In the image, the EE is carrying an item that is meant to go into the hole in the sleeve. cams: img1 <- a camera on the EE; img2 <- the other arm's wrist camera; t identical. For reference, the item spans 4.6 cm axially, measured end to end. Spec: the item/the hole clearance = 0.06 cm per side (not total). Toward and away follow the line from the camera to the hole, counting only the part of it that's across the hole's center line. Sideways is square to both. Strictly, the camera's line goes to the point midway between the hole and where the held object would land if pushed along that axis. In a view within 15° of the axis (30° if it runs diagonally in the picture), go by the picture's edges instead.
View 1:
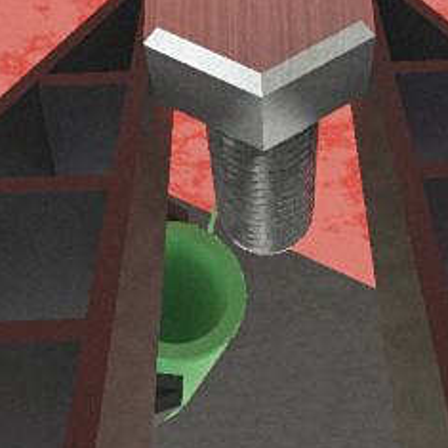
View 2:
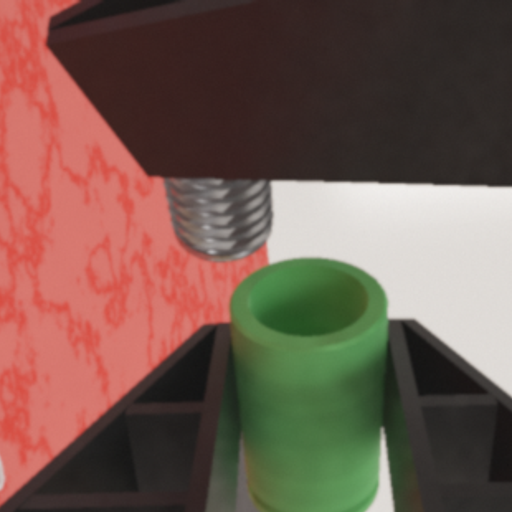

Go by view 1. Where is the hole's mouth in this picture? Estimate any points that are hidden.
(174, 288)
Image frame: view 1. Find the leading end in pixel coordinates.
(266, 211)
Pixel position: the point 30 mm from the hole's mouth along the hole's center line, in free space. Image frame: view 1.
(229, 173)
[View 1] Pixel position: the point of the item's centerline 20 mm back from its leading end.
(263, 132)
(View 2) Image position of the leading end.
(223, 226)
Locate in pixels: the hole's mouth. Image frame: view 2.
(308, 299)
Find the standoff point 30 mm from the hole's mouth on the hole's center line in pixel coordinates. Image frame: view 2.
(300, 14)
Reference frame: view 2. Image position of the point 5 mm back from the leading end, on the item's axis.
(219, 194)
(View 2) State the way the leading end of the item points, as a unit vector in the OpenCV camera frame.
[0.00, 0.54, 0.84]
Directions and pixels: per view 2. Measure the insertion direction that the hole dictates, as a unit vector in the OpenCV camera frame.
[0.02, 0.74, 0.67]
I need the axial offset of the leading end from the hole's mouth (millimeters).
3.1
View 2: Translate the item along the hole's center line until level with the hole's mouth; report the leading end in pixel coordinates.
(226, 249)
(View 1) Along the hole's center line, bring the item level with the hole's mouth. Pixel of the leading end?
(259, 221)
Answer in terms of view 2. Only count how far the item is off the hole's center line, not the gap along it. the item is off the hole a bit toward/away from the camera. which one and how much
away, 10.9 mm
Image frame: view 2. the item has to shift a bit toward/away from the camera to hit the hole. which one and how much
toward, 10.9 mm
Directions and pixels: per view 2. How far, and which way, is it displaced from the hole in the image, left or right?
9.0 mm left
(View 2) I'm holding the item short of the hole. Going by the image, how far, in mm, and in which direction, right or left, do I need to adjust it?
9.0 mm, right
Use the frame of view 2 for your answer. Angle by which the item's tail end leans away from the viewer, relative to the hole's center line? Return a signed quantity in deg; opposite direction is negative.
-15.1
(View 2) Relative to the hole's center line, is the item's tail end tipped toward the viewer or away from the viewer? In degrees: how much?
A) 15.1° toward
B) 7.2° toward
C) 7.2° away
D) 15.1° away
A
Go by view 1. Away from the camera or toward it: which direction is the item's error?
Away from the camera.
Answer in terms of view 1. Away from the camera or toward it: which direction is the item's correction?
Toward the camera.
